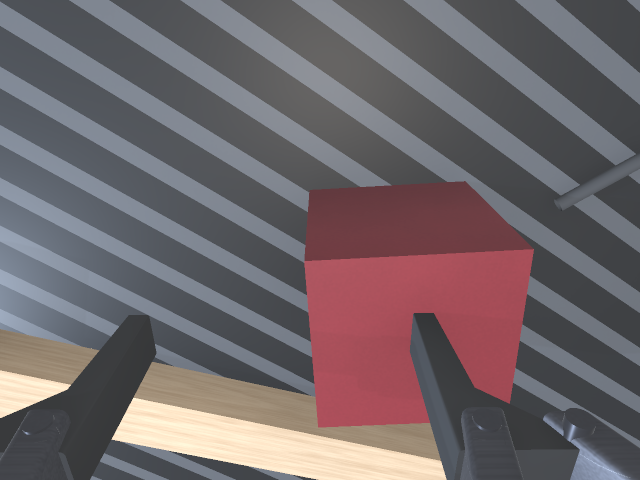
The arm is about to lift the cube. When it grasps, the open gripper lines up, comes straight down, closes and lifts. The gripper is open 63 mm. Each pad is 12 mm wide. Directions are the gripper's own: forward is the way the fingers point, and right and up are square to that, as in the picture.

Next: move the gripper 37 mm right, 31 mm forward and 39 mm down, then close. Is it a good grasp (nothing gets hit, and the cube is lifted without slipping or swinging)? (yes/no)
no

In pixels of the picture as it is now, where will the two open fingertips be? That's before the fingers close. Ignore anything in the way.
[311, 373] and [495, 371]

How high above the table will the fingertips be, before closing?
22 mm

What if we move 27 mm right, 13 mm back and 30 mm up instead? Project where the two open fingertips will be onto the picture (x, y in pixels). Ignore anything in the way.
[244, 245] and [577, 243]

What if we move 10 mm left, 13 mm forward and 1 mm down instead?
[133, 309] and [365, 308]

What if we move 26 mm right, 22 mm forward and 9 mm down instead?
[270, 313] and [482, 311]

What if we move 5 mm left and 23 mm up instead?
[115, 249] and [398, 247]

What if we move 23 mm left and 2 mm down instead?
[59, 342] and [315, 340]
